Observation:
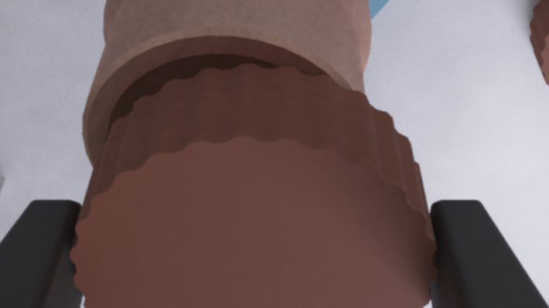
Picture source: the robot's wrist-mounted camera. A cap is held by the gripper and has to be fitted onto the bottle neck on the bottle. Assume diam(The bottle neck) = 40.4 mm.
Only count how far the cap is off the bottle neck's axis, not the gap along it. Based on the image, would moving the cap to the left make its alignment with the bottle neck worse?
No
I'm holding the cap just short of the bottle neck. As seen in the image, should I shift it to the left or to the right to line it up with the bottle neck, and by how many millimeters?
To the left, 5.2 mm
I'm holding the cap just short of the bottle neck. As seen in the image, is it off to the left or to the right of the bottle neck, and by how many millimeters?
To the right, 5.2 mm
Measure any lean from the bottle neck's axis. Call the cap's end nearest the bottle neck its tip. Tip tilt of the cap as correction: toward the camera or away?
As correction, the tip should be tilted 3° toward the camera.
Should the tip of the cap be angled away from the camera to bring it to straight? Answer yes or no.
no
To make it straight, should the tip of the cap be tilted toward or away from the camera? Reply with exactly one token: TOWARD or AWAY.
TOWARD
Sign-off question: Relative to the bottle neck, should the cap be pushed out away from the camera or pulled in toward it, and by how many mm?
In toward the camera, 8.2 mm
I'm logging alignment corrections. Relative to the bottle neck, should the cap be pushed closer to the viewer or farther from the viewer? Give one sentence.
It should be pushed closer to the viewer.
